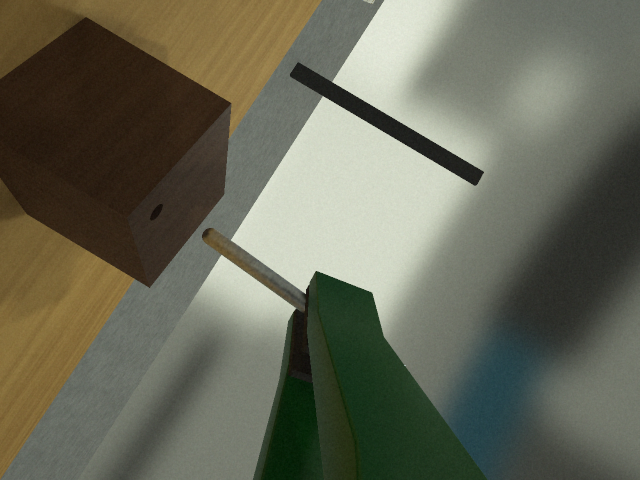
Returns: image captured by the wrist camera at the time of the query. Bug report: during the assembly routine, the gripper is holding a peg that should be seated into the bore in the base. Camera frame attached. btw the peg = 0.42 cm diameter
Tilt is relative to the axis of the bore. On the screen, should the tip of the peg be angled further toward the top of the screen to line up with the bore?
No
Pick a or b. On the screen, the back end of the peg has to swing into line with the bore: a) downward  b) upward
b
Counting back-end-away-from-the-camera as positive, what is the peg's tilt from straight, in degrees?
3 degrees
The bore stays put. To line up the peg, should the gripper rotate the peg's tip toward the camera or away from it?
Rotate the tip 3° away from the camera.
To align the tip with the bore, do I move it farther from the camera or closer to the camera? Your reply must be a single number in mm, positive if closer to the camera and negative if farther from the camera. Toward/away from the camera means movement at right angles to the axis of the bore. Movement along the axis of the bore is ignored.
3.2
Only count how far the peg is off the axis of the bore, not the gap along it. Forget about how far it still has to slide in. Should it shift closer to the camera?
Yes
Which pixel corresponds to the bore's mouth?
x=156, y=212
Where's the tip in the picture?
x=204, y=231
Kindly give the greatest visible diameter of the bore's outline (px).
20
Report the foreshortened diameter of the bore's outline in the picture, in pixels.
7
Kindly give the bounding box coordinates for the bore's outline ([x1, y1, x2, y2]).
[150, 203, 162, 220]
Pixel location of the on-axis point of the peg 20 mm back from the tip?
x=270, y=278
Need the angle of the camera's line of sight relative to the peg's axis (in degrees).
79
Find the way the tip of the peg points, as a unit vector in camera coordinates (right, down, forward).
[-0.81, -0.59, -0.03]
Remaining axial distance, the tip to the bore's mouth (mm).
11.3 mm
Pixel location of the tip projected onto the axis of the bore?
x=196, y=236
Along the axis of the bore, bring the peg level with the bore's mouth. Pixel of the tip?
x=164, y=208
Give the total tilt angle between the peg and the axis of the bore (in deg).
6
